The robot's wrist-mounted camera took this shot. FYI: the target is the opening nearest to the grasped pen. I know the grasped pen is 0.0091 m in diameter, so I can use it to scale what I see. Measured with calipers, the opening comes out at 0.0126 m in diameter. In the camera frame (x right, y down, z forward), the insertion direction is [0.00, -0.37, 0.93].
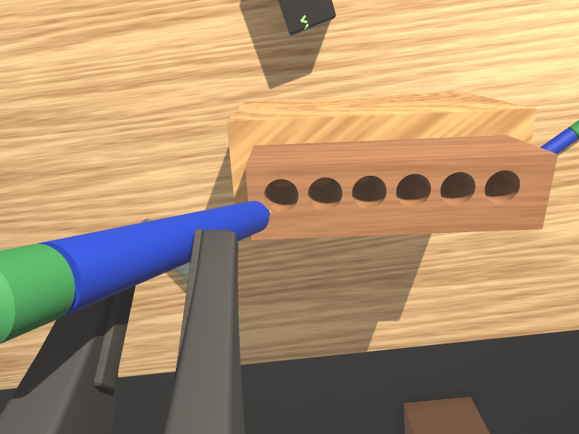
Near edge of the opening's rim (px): (282, 179)
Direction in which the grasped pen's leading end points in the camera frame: [0.26, -0.11, 0.96]
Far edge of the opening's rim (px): (279, 211)
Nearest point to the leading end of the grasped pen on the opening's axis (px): (280, 215)
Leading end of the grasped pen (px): (269, 212)

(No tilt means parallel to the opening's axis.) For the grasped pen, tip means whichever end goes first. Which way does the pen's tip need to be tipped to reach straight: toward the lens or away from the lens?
Toward the lens, by 14.1°.
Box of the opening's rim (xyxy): [264, 179, 298, 211]

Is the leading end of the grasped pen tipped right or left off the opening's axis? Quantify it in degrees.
16.4° right

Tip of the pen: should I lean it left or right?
Left.
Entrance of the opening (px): (281, 195)
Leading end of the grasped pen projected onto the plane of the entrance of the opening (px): (272, 192)

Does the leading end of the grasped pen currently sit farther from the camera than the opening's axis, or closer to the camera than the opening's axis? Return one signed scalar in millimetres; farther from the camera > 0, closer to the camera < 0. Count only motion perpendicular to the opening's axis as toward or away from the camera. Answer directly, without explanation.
-1.0

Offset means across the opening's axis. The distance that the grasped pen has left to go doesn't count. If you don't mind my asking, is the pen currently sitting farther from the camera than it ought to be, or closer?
closer
